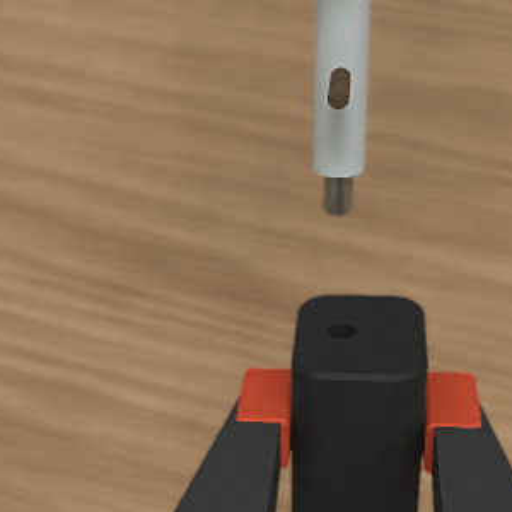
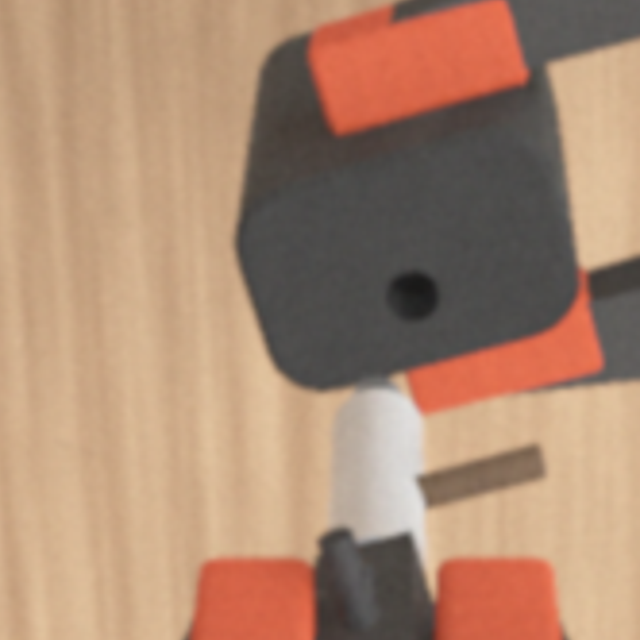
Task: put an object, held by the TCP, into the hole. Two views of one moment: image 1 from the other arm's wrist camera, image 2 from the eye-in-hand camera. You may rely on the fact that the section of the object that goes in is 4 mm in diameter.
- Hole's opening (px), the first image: (341, 330)
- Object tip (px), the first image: (337, 210)
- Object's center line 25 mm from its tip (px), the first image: (342, 19)
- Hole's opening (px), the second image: (413, 296)
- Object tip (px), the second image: (377, 399)
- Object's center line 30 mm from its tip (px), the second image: (375, 576)
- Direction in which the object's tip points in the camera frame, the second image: [0.10, -0.52, 0.85]
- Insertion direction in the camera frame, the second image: [0.11, -0.52, 0.85]
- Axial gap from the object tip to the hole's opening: 1.7 cm
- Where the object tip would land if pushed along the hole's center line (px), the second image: (379, 317)
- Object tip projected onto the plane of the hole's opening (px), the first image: (335, 321)

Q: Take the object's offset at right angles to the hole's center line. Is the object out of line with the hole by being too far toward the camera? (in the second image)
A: No

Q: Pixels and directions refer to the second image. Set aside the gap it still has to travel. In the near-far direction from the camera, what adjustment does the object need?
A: Move it nearer the camera.

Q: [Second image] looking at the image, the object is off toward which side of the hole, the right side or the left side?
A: the left side

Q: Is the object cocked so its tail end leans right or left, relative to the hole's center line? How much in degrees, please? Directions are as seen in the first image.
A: 0°

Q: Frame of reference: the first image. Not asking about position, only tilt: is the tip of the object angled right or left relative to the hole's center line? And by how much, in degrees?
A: 0°
